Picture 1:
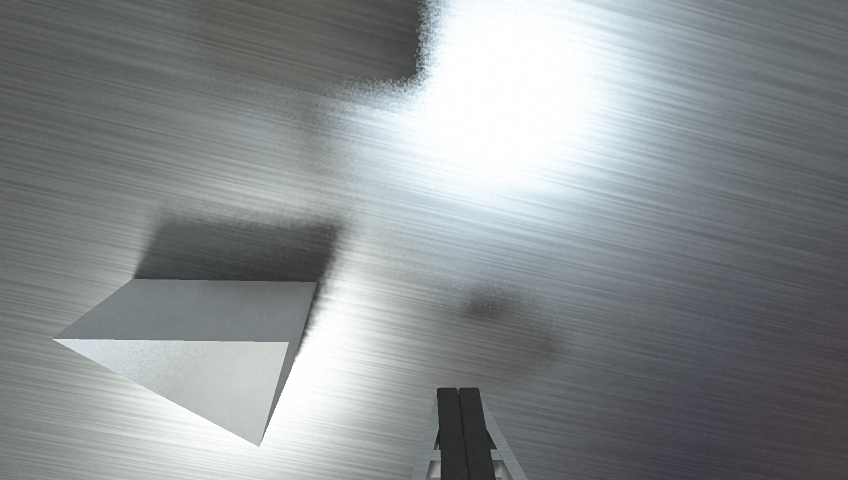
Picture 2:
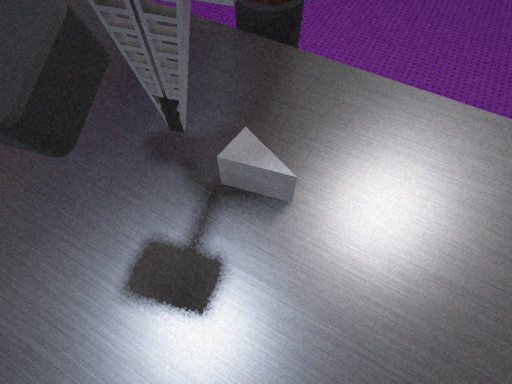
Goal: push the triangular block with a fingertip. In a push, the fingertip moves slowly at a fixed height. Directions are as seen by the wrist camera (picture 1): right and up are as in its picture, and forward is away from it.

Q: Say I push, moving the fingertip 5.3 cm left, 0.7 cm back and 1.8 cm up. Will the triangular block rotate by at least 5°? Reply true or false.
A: true

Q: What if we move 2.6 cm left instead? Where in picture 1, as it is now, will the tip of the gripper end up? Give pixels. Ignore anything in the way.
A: (372, 396)

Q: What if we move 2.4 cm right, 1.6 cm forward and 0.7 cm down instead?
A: (526, 402)

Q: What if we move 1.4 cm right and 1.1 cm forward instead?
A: (498, 385)
